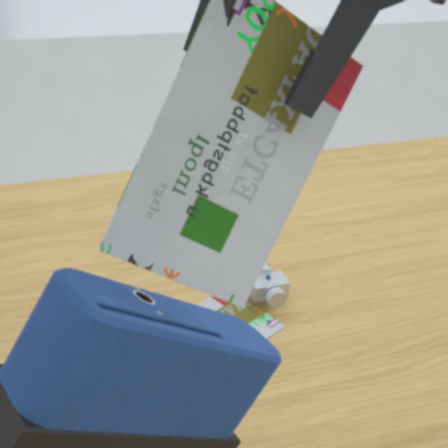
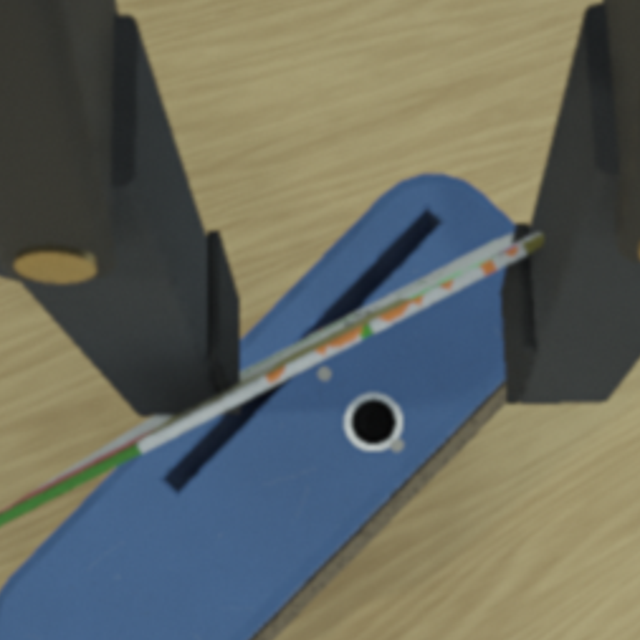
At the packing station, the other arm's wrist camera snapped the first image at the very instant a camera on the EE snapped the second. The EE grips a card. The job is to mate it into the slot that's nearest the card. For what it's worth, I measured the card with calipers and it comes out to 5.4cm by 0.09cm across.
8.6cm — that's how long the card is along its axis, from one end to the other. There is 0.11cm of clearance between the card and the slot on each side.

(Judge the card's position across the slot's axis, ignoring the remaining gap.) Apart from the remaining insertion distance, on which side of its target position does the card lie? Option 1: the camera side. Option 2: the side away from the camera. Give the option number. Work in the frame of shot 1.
1
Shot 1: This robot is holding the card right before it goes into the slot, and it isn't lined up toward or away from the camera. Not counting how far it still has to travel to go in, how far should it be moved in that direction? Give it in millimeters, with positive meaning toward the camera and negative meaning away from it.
-1.5 mm
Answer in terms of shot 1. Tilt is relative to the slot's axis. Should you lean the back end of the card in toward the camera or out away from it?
toward
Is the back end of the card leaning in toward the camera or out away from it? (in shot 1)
away
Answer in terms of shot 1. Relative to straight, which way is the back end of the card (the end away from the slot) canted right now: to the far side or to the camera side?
Far side
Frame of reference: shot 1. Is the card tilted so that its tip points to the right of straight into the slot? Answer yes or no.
yes
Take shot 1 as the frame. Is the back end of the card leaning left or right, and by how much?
Left, 6°
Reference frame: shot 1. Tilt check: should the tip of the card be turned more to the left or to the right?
left
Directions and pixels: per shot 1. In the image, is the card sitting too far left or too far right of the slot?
Left
